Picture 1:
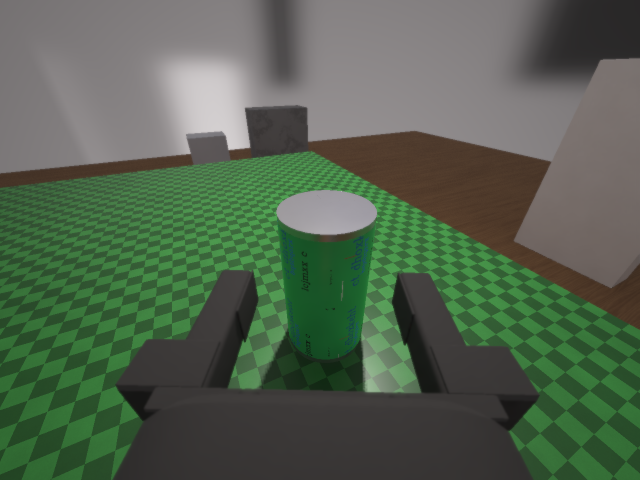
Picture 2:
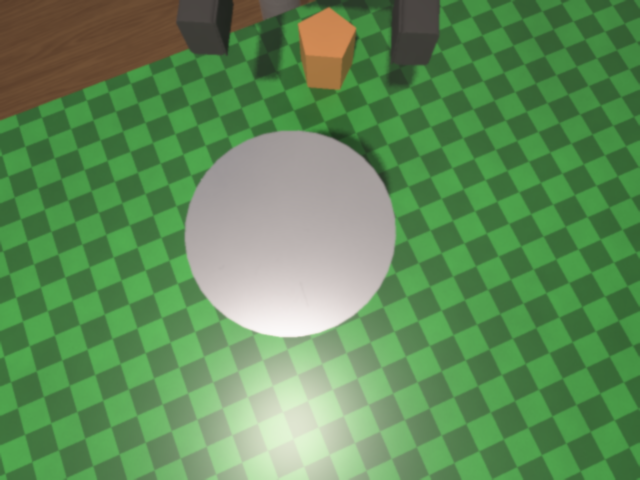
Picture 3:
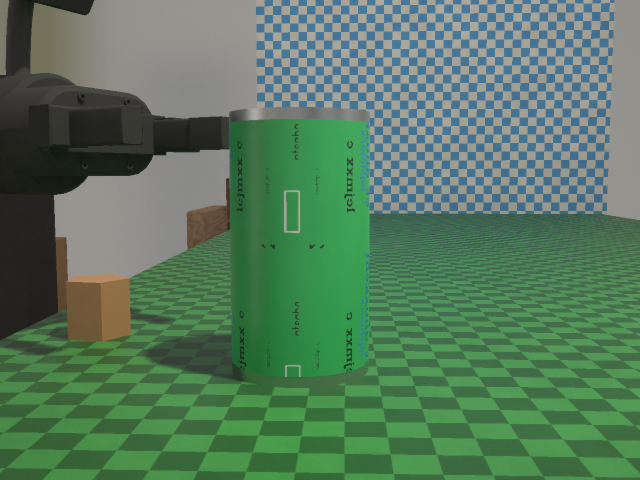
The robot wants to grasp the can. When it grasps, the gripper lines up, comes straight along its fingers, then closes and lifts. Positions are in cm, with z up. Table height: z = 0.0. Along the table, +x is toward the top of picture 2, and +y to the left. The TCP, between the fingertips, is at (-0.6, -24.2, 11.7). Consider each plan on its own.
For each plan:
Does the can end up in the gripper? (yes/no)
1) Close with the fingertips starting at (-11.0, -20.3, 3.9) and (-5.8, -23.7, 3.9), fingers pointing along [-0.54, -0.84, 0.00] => no
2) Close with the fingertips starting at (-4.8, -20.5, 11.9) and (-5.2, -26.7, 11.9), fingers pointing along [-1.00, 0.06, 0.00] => no
